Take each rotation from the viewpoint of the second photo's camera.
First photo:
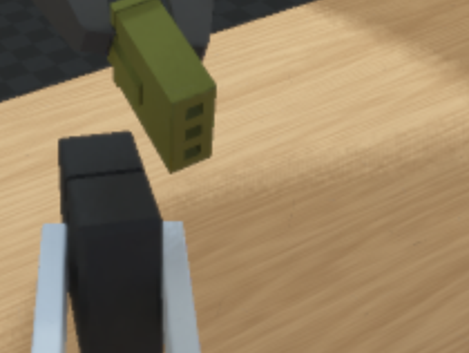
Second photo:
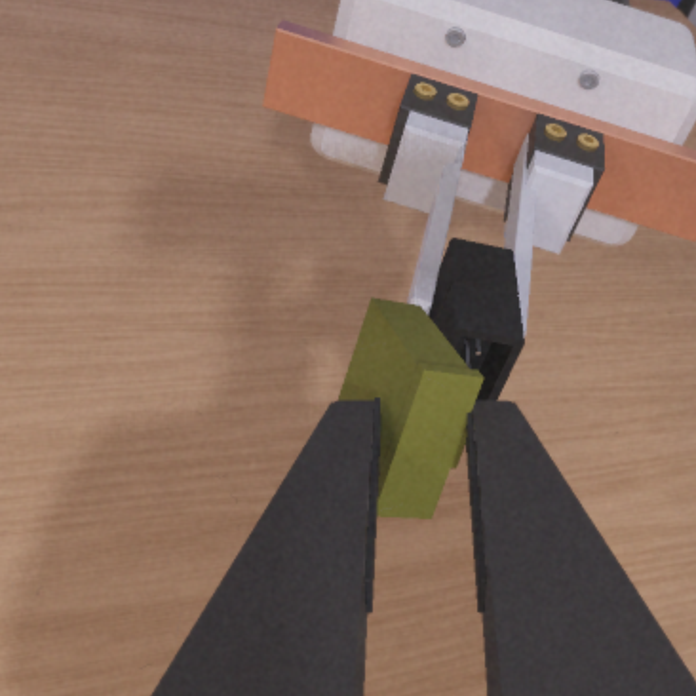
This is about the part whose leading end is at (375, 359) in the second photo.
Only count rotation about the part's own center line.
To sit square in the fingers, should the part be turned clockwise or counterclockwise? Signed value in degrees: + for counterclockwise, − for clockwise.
19
